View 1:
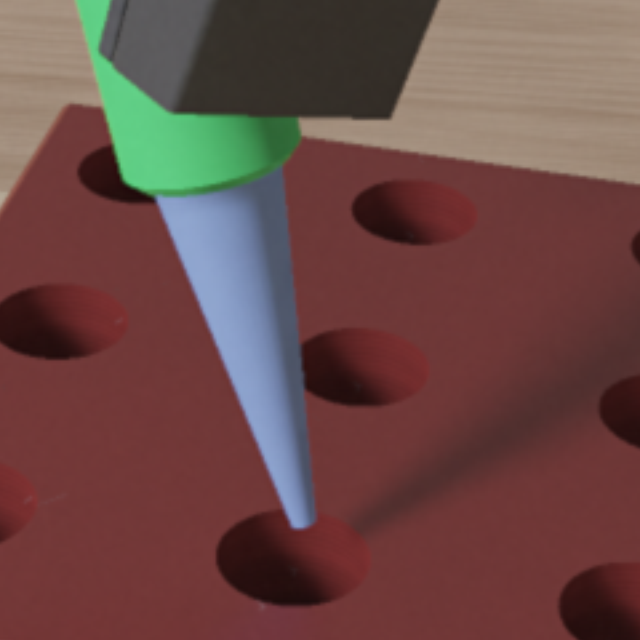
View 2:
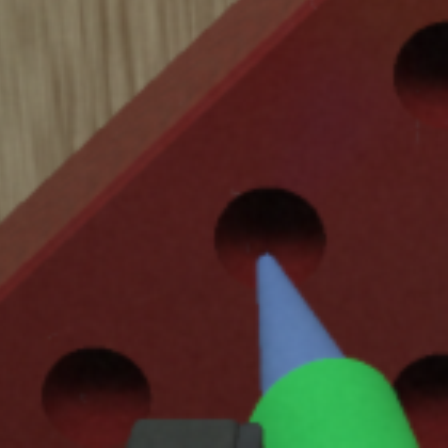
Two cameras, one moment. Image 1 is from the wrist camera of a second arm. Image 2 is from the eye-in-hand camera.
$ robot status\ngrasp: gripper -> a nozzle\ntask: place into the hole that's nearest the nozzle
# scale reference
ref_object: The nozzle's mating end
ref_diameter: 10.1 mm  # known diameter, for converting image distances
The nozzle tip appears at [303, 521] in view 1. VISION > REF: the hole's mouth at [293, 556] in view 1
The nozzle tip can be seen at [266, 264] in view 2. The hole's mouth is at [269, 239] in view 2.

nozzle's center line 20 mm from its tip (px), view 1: [247, 295]
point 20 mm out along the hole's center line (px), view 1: [301, 352]
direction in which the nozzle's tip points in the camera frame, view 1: [0.19, 0.88, 0.43]
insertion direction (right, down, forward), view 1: [-0.06, 0.80, 0.59]
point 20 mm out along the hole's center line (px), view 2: [241, 358]
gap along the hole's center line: 3 mm
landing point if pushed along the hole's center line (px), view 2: [270, 246]
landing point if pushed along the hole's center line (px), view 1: [302, 553]
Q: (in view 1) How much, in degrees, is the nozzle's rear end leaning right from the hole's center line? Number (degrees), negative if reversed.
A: -15
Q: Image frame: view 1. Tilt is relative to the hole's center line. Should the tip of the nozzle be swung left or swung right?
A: It should be swung left.
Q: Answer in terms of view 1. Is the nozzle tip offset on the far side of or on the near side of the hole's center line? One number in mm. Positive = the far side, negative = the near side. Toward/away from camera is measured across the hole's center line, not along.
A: 1
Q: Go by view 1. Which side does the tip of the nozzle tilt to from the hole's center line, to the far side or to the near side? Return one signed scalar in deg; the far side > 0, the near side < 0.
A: -11
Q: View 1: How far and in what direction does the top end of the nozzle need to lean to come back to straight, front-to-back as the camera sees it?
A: 11° toward the camera
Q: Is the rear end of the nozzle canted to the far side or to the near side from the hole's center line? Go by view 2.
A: near side
